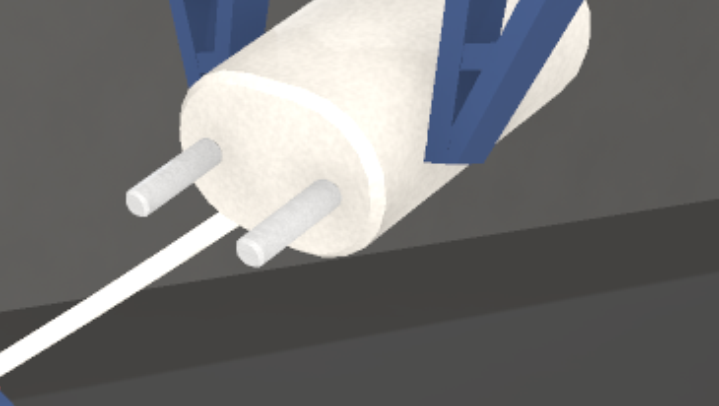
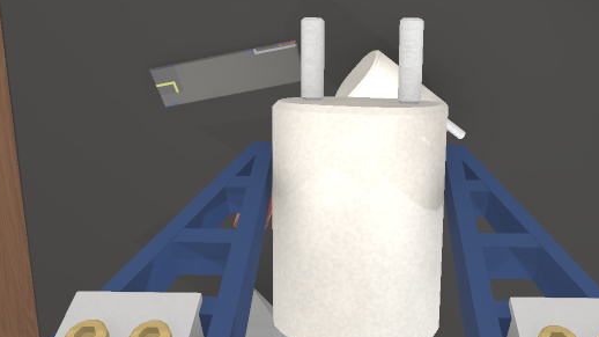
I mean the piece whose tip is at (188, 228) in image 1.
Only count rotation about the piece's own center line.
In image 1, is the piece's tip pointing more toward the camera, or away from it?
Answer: toward
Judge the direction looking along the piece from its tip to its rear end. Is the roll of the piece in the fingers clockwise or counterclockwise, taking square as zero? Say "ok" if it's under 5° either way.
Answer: clockwise
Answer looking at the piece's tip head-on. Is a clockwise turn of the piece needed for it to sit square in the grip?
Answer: no
